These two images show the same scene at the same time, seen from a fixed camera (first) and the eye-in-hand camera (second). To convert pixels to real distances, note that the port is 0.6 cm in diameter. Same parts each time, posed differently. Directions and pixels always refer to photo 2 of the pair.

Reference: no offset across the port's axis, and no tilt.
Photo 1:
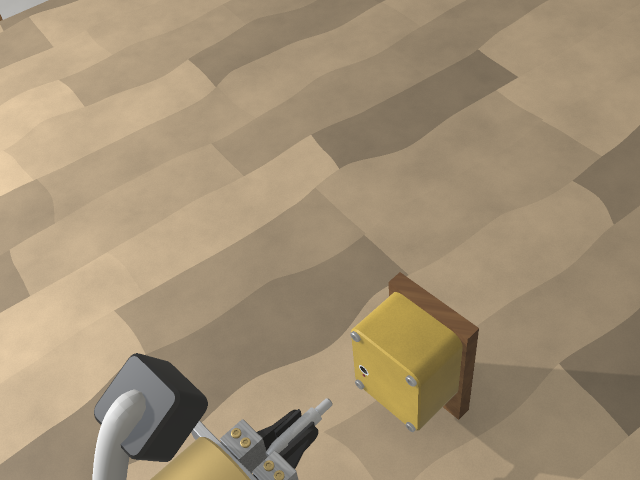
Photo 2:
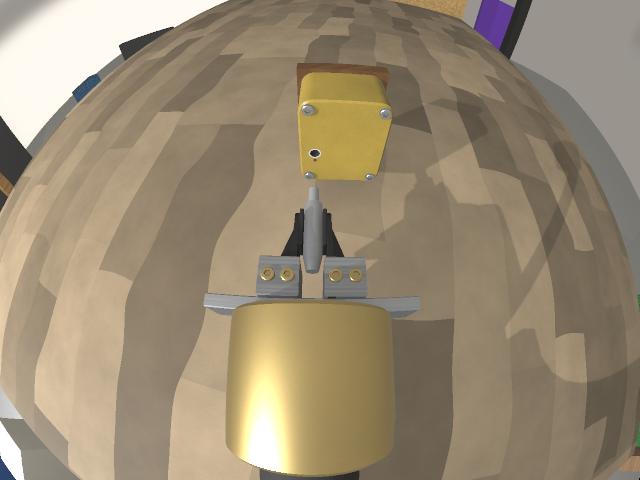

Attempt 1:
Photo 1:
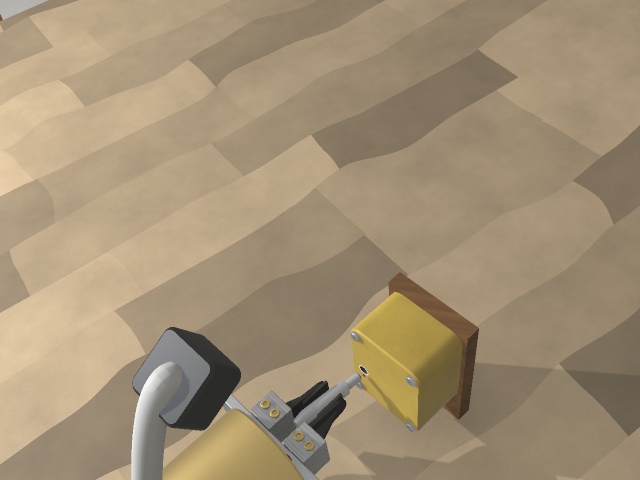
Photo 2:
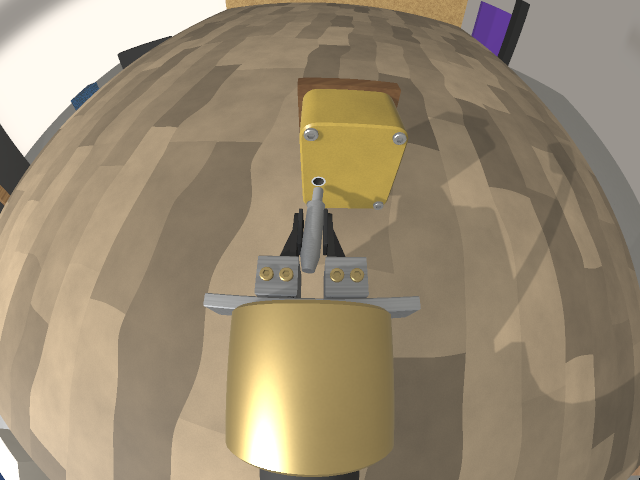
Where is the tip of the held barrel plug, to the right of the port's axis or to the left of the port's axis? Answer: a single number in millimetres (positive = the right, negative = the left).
0.0

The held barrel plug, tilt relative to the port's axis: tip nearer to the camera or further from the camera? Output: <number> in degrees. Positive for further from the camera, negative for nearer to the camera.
-1.5

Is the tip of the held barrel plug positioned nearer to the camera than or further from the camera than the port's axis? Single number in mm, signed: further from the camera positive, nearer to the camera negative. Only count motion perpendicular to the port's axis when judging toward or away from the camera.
1.9
